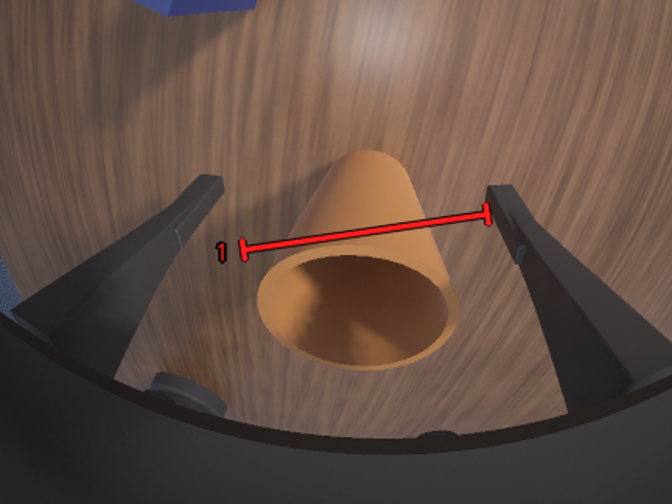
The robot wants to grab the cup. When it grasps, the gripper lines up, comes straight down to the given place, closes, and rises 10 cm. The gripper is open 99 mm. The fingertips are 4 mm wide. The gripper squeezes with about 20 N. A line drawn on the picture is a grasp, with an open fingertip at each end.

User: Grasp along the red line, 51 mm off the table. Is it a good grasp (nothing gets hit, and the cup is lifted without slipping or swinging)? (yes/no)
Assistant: yes
